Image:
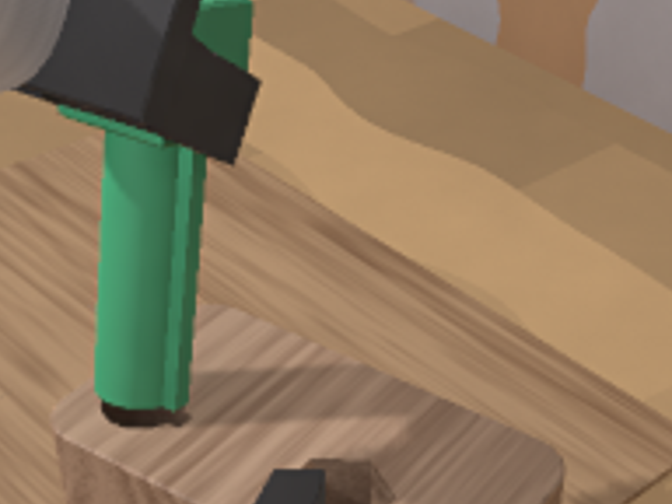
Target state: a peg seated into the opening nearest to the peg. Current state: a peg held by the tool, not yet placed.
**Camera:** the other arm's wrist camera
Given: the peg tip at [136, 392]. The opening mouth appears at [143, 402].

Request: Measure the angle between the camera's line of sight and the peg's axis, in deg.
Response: 63.6°
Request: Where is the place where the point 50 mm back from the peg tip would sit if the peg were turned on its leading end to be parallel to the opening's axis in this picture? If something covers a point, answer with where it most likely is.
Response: [112, 209]
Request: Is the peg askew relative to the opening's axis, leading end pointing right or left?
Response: left
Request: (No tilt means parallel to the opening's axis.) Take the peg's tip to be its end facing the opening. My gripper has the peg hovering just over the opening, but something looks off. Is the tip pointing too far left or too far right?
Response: Too far left.
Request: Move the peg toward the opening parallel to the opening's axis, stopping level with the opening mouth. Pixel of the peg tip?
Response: [137, 400]
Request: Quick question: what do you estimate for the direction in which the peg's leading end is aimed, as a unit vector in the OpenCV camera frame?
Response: [-0.16, 0.89, 0.44]
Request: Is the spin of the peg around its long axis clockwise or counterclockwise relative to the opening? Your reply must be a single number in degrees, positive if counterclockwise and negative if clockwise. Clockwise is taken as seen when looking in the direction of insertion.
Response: 2.7
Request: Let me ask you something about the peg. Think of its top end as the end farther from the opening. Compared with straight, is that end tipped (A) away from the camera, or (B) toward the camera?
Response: A
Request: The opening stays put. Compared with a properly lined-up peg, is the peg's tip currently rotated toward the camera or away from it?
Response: The tip is rotated 11.9° toward the camera.
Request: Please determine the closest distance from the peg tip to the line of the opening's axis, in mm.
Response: 2 mm
